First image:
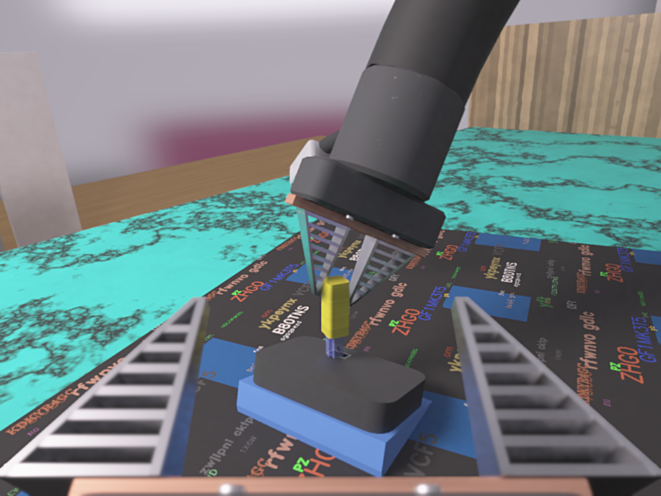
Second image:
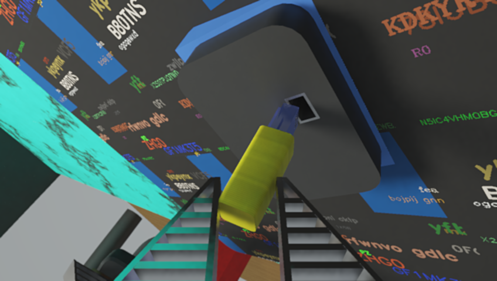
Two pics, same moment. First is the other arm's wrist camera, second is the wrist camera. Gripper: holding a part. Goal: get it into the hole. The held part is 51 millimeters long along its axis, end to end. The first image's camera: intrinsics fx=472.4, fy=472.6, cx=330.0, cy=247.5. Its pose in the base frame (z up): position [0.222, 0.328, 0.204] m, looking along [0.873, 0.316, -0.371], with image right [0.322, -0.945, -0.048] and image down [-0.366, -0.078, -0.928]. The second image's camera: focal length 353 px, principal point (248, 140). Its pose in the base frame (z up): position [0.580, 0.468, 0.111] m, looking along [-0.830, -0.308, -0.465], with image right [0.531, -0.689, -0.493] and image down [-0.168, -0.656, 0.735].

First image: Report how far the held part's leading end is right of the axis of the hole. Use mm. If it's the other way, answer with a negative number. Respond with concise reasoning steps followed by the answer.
Tip at (335, 353), hole at (338, 353)
Gap along the axis ≈ 1.3 mm
Pushed straight in, it lands at (334, 355)
Its miss has a component of 3.8 px left
Scale that way ≈ 1.52 px/mm
Offset = 3.8 / 1.52 = 2.5 mm
Answer: -2.5

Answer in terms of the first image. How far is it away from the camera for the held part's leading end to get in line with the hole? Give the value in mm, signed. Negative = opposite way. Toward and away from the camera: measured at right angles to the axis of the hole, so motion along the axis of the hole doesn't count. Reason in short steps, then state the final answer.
The first image: tip at (335, 353), hole at (338, 353)
The second image: tip at (291, 114), hole at (302, 108)
Let g be the gap along the axis, d the offset away from the first image's camera, and s the offset to the right in the first image
s ≈ -2.5 mm
In the first image it looks -0.3 mm out along the axis: 0.94 g + 0.34 d = -0.3
In the second image it looks 3.3 mm out along the axis: 0.66 g - 0.7 d + 0.29 s = 3.3
Solving: g = 1.3 mm, d = -4.5 mm
Answer: 4.5

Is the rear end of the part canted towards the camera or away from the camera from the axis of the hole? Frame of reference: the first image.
Towards

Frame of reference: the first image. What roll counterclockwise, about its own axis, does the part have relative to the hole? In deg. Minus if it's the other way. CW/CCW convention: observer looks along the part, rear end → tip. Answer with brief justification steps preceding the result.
Across its tip, its midline runs from (328, 355) to (341, 352)
Matched to the hole, that would run from (331, 356) to (338, 350)
So it's rolled about 32° clockwise
Answer: -32

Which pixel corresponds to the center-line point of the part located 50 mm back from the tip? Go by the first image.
(335, 282)

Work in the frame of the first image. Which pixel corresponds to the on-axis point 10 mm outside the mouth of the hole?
(340, 339)

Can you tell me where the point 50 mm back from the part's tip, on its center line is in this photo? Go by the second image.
(238, 213)

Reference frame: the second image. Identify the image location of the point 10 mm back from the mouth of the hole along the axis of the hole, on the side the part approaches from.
(298, 124)

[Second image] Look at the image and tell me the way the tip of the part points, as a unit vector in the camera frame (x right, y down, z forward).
[0.43, -0.73, 0.53]

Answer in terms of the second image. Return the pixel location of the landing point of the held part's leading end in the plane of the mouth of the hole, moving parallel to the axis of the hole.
(291, 112)
